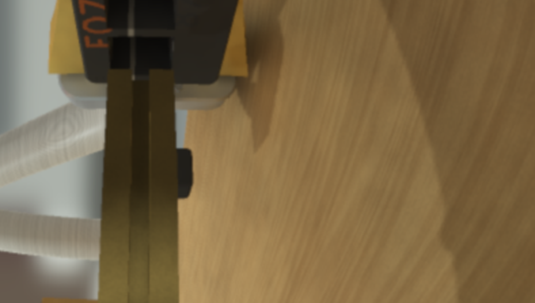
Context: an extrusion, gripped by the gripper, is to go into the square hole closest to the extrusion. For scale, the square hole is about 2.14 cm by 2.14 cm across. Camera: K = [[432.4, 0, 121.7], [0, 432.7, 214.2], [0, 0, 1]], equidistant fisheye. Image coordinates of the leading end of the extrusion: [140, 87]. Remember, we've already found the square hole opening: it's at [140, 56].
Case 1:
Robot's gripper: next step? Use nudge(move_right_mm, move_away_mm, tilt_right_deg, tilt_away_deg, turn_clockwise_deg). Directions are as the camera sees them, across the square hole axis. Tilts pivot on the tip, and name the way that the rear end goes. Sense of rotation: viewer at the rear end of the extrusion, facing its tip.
nudge(0.0, 0.0, 0, 0, 0)
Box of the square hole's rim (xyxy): [107, 36, 174, 75]
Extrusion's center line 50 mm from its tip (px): [139, 238]
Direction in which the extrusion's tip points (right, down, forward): [0.02, -0.95, 0.31]
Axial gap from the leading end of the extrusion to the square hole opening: 13.0 mm
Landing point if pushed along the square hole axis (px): [140, 56]
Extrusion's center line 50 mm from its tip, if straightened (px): [139, 238]
